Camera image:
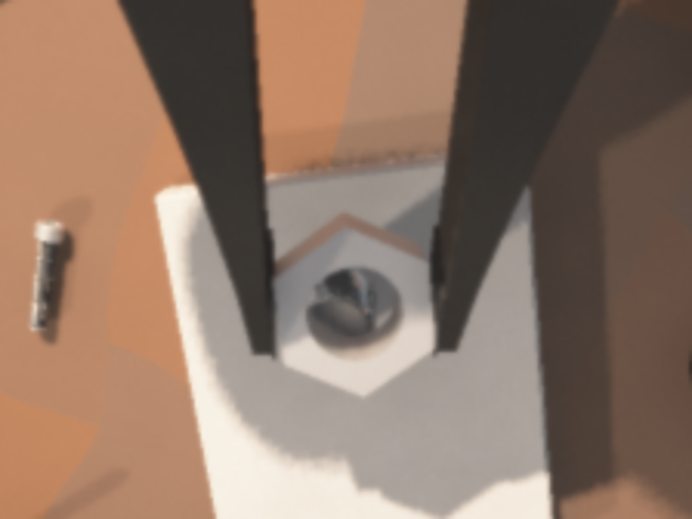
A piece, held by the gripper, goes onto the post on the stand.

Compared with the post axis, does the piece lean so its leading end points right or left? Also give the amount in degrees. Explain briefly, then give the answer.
Leading end at (351, 293)
10 mm back along its center line: (354, 308)
If it were straight, that would be at (349, 308)
The difference has a component of 4.6 px right
At about 5.9 px/mm, that's 4.6 / 5.9 = 0.8 mm
Its back end leans asin(0.8 / 10) = 5° that way, so its leading end points left
Final answer: Left, 5°

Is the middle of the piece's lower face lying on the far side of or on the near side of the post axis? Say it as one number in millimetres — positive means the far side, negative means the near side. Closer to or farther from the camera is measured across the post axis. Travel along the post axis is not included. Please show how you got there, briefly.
Leading end at (351, 293), post at (332, 337)
Gap along the axis ≈ 2.5 mm
Pushed straight on, it lands at (352, 289)
Its miss has a component of 51.2 px to the near side
Scale that way ≈ 5.25 px/mm
Offset = 51.2 / 5.25 = 9.8 mm
Final answer: -9.8

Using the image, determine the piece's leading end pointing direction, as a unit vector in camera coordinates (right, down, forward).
[-0.02, -0.33, 0.94]

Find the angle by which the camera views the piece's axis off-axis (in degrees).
15°

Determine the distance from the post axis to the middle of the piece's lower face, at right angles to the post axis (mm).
10.0 mm
